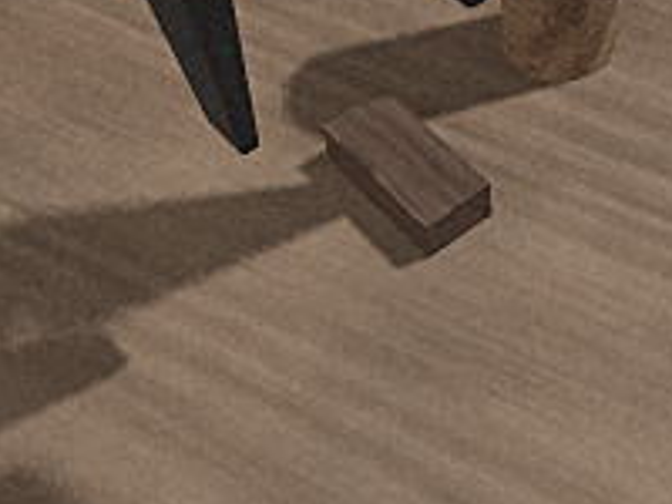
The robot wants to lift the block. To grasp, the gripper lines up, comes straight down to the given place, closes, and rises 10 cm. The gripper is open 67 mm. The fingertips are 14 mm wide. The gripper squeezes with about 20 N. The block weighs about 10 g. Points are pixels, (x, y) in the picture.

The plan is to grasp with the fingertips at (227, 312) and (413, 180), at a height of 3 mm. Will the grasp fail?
Yes
